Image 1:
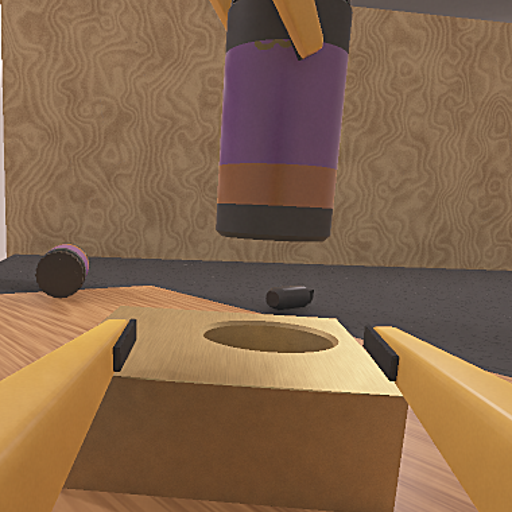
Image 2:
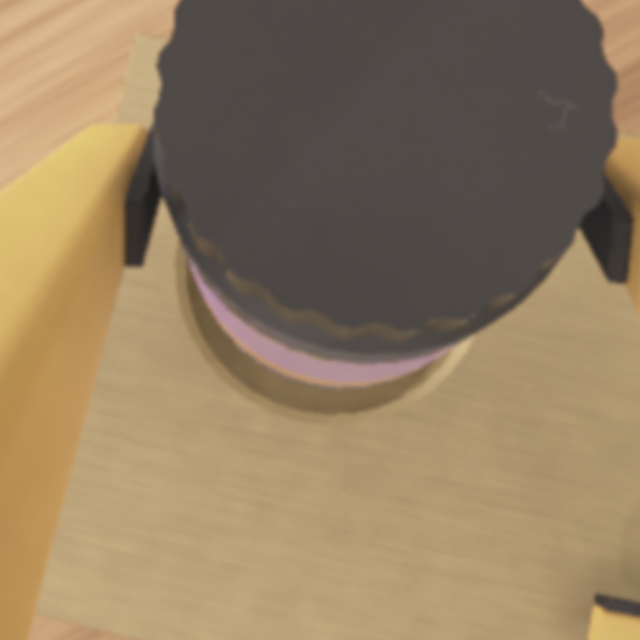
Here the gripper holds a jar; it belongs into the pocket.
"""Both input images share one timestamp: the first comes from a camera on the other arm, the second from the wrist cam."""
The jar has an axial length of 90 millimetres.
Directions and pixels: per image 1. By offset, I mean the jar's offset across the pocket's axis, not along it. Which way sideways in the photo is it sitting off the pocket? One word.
left
